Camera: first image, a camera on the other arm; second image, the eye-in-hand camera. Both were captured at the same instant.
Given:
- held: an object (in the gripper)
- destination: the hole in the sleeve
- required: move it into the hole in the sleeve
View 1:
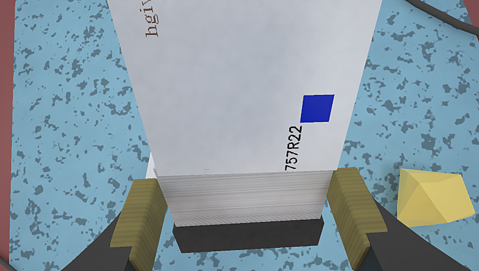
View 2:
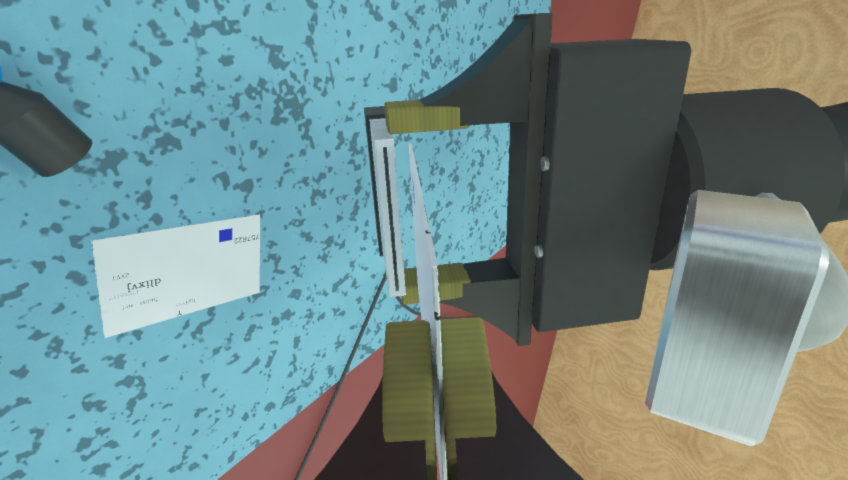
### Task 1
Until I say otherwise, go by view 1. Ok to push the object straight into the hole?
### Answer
No. Swing the object's rear end 5 degrees nearer to the camera, pivoting on its tip. Move the object 0.9 mm to the left and 8.1 mm further from the camera. Then guide it straight in.
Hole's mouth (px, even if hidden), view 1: (244, 156)
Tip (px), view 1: (248, 172)
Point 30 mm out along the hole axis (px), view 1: (239, 72)
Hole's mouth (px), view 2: (391, 224)
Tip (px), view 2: (414, 221)
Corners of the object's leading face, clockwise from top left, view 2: (408, 147), (411, 147), (420, 285), (417, 285)
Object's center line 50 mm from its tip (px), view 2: (425, 296)
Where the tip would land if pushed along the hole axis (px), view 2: (414, 220)
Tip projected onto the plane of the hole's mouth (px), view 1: (248, 174)
